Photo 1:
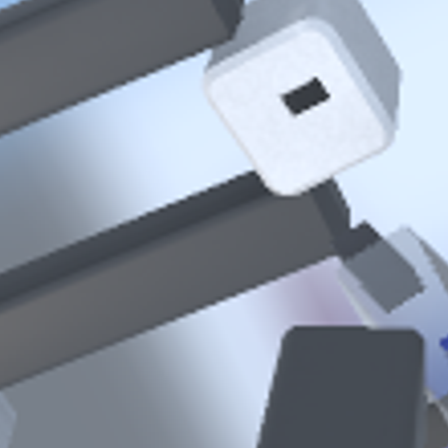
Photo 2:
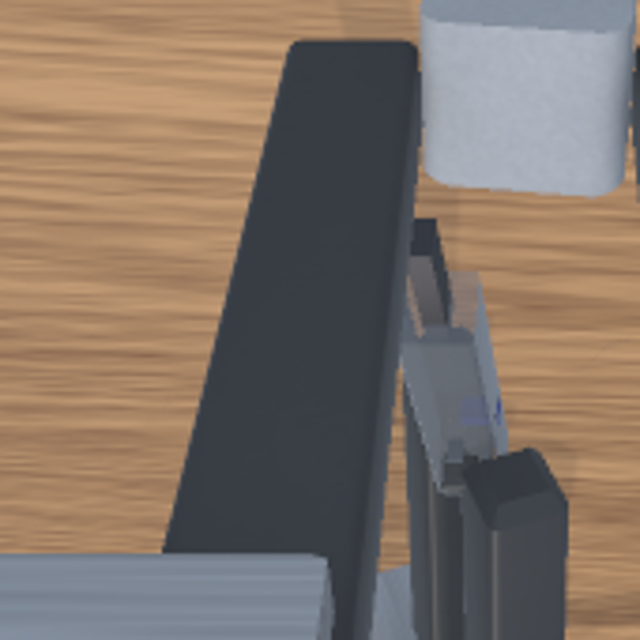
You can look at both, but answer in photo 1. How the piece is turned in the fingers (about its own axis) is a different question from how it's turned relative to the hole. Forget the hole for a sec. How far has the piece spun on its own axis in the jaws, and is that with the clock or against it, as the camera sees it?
28 degrees against the clock
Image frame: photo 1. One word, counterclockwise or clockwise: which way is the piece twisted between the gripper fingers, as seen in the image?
counterclockwise
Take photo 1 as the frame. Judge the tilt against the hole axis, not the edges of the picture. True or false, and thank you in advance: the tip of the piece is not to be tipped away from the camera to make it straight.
True
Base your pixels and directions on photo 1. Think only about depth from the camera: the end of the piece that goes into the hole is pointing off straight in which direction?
Away from the camera
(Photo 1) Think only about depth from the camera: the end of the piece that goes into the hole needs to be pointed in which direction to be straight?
Toward the camera
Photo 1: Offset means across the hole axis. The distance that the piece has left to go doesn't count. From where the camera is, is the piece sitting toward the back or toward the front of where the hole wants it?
back
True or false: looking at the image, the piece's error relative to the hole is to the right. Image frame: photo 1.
True
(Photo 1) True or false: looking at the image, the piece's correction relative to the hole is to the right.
False
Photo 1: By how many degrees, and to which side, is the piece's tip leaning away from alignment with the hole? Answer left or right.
16 degrees, left
